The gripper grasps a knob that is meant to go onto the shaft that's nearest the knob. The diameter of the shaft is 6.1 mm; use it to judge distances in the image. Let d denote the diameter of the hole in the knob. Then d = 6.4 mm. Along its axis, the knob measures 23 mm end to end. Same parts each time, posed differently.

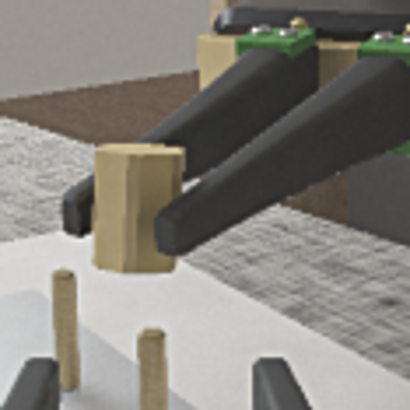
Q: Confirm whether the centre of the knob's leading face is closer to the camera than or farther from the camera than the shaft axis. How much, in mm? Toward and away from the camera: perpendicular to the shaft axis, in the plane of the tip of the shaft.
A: 0 mm

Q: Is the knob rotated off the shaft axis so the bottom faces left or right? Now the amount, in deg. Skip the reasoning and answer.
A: Left, 4°

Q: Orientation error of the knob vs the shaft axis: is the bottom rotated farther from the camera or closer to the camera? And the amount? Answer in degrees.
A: Closer, 7°

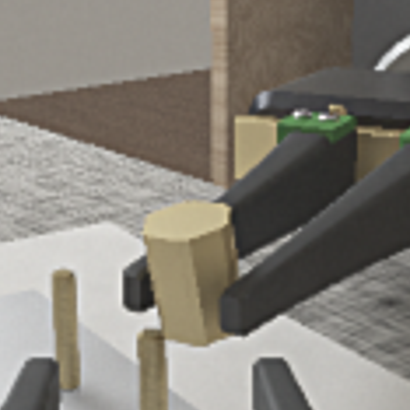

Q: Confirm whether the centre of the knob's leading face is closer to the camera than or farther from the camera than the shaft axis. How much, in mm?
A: Closer, 1 mm

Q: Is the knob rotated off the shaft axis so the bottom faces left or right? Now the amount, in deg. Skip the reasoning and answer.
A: Right, 8°

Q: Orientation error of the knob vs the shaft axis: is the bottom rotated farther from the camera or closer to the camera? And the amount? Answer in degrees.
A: Farther, 7°

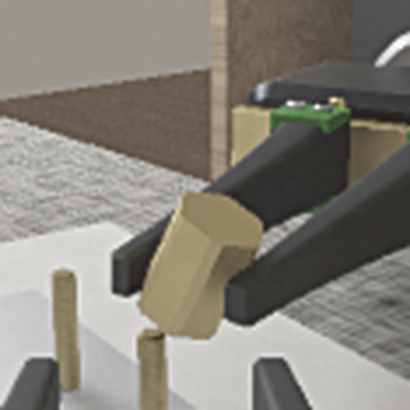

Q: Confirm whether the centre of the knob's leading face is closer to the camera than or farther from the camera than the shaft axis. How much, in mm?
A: Closer, 3 mm

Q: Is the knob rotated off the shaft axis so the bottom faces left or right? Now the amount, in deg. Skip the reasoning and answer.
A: Left, 22°

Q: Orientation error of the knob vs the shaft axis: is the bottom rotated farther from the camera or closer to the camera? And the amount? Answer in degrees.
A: Farther, 15°

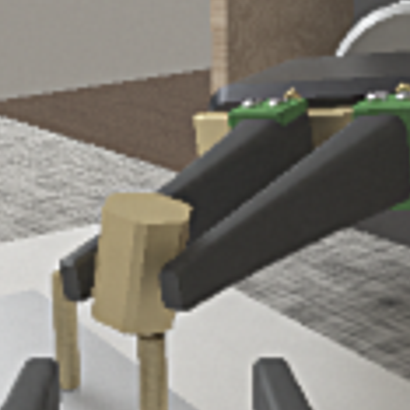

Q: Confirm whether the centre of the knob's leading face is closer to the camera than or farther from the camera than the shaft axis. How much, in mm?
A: Closer, 1 mm

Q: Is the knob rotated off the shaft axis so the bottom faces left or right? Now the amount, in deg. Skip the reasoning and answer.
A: Left, 8°

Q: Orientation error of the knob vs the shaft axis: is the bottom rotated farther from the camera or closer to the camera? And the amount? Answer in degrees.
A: Farther, 3°
